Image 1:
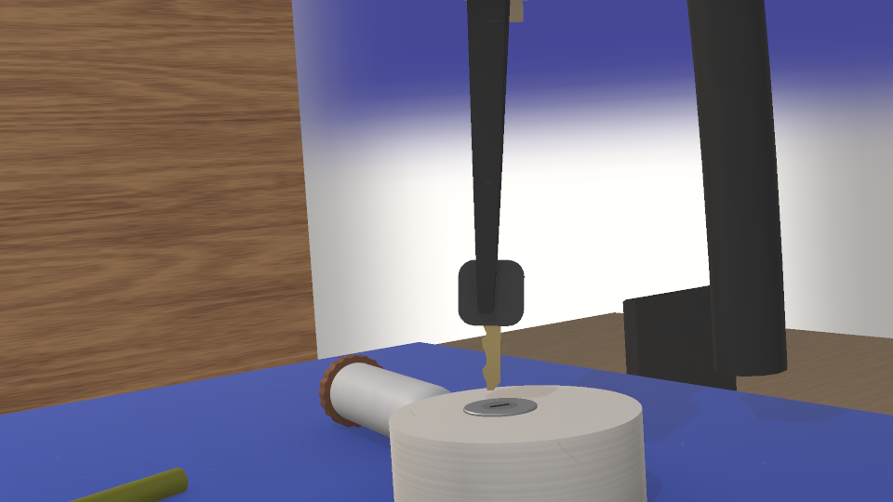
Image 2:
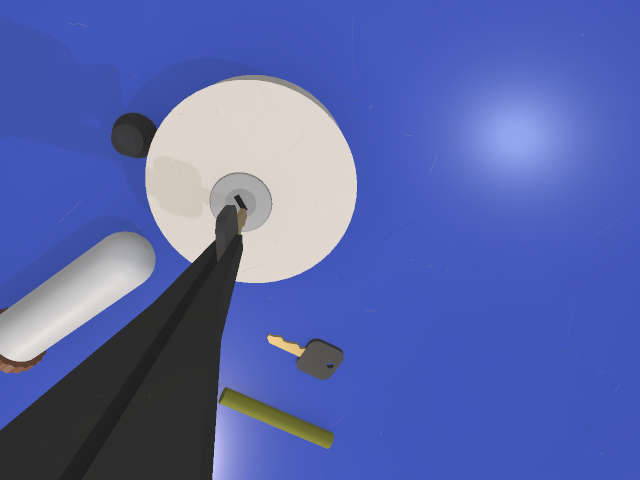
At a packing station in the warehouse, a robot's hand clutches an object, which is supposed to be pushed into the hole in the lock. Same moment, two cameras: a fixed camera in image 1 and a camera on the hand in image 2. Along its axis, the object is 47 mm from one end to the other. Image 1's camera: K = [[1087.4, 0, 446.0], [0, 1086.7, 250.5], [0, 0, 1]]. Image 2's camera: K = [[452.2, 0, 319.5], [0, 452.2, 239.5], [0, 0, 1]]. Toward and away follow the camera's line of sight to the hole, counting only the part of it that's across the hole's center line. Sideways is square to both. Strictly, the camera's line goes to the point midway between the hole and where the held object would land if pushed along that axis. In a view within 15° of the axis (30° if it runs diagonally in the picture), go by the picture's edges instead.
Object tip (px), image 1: [490, 389]
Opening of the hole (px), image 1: [500, 405]
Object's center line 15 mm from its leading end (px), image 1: [490, 348]
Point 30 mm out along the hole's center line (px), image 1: [495, 323]
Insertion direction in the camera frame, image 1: [0.06, 1.00, 0.07]
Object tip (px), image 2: [244, 214]
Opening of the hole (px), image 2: [240, 203]
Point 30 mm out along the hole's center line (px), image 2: [231, 229]
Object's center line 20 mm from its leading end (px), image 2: [236, 229]
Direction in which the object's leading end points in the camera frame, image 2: [0.00, -0.33, 0.94]
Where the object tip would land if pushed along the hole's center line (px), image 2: [245, 210]
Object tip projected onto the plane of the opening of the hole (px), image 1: [491, 407]
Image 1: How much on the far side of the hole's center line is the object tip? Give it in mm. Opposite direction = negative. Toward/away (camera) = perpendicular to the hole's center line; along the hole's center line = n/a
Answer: -1.8
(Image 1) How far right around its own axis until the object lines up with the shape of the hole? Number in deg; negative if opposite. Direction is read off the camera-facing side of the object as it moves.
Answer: 25.8
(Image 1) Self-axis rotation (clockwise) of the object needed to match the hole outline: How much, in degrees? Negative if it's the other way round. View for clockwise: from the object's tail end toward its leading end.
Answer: -25.8
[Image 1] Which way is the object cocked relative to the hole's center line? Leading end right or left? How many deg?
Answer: Left, 4.0°
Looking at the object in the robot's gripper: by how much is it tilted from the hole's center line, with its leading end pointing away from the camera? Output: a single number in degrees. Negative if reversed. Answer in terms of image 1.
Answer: -2.4
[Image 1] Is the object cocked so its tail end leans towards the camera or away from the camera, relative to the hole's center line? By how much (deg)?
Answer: Away, 2.4°
